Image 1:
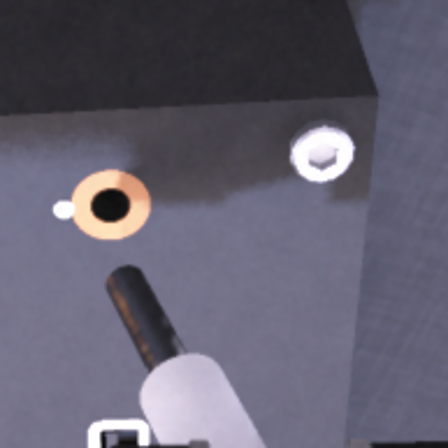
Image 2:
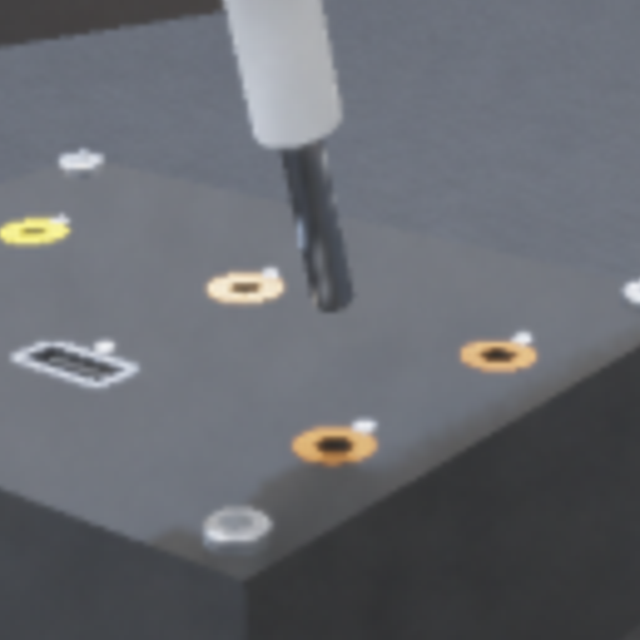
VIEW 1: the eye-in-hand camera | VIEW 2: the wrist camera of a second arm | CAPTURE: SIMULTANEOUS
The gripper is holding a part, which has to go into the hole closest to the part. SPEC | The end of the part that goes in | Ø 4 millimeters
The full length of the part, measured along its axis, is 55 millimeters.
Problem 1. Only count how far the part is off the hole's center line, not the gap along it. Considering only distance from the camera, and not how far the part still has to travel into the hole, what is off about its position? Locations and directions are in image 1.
It is too close to the camera
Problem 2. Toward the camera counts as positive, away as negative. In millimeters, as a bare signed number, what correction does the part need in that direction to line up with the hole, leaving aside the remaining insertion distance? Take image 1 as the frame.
-0.7
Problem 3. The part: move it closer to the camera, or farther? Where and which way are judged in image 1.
Farther
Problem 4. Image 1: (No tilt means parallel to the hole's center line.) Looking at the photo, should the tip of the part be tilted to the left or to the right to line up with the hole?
To the right.
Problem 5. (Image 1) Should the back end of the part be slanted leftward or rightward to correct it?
It should be slanted leftward.
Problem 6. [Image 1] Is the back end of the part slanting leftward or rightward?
It slants rightward.
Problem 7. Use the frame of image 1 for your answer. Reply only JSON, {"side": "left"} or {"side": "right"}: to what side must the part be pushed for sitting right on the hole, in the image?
{"side": "left"}
